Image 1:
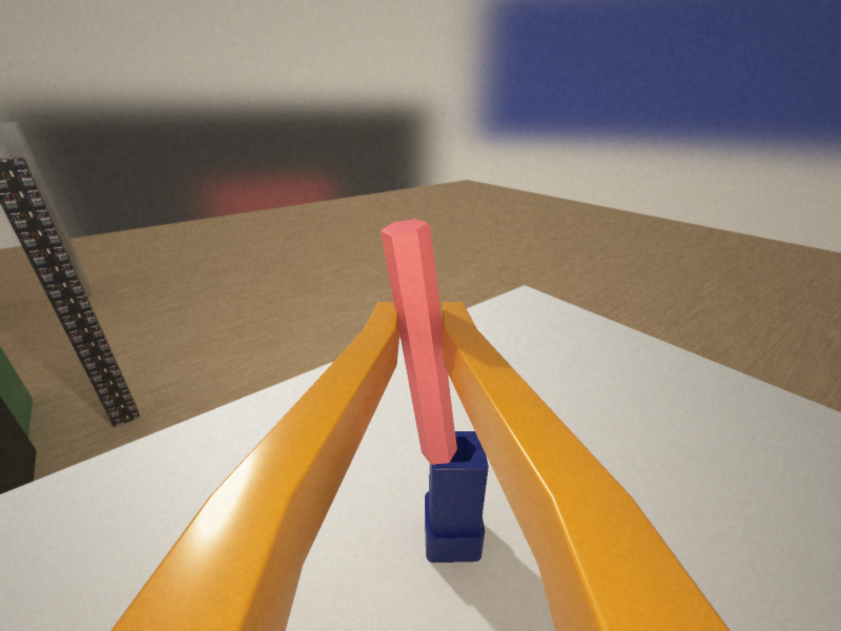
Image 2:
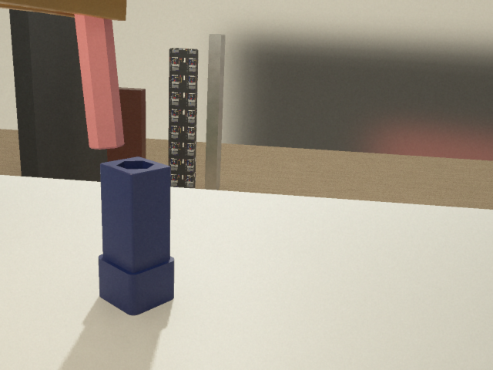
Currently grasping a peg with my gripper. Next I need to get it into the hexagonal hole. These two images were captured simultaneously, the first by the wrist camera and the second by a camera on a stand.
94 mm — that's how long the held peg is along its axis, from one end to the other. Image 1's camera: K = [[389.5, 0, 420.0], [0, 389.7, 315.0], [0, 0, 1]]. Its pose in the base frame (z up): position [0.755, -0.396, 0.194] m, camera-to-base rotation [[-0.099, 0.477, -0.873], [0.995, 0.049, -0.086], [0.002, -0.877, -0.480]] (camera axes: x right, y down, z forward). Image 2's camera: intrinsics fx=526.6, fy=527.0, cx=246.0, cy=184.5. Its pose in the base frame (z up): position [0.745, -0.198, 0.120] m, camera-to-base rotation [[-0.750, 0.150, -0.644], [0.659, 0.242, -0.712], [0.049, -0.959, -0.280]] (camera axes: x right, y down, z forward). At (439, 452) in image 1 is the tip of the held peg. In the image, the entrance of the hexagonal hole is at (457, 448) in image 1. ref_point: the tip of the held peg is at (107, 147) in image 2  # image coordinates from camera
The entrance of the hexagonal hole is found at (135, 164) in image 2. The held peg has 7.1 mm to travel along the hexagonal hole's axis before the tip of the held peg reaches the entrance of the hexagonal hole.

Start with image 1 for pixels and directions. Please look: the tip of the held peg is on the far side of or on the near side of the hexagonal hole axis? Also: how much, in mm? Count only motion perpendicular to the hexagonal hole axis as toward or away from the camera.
near side, 9 mm
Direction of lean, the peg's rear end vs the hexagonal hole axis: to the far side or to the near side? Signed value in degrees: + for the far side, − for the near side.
-1.2
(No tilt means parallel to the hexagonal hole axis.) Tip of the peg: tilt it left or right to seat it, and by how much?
Left by 7.5°
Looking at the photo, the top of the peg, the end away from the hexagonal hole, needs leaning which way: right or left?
right
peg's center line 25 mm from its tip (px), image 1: (432, 405)
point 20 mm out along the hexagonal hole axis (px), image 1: (460, 413)
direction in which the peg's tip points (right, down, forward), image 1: [0.13, 0.87, 0.48]
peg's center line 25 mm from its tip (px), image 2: (100, 87)
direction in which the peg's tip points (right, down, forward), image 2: [0.05, 0.98, 0.20]
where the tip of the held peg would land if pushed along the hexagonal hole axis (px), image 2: (107, 163)
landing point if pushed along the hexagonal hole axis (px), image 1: (438, 464)
